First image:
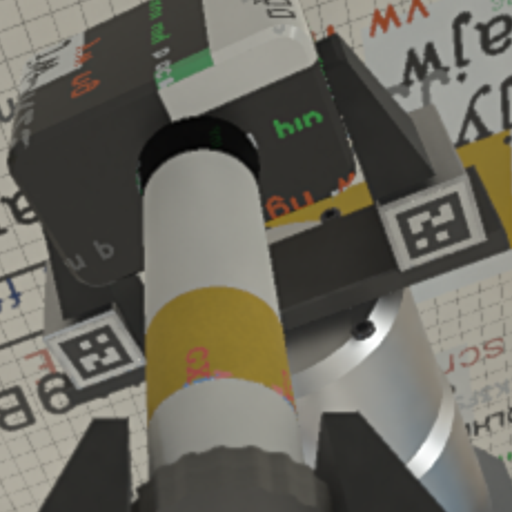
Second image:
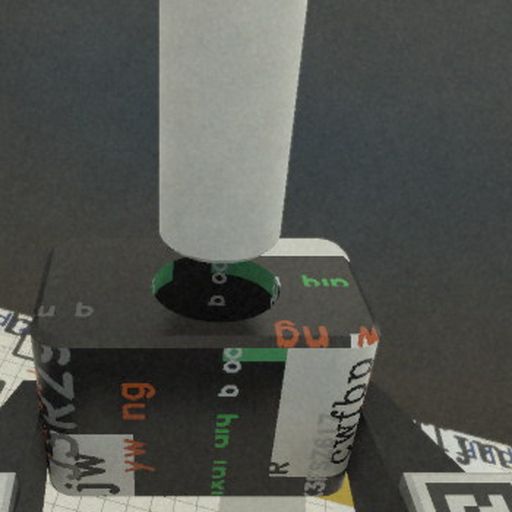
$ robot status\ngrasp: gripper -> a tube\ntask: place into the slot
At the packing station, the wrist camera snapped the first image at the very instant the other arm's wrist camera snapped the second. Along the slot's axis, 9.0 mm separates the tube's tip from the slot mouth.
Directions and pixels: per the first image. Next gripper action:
It's lined up and straight, so guide it straight in.
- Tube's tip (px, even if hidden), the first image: (200, 199)
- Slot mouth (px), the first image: (197, 172)
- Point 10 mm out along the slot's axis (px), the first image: (201, 203)
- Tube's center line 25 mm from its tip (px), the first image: (209, 289)
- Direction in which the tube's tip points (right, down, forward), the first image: [0.01, -0.67, 0.74]
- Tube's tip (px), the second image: (219, 236)
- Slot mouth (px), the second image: (215, 285)
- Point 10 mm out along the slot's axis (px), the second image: (218, 231)
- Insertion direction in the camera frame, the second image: [0.00, 0.79, 0.61]
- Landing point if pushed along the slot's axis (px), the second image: (215, 285)
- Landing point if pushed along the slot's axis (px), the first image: (197, 171)
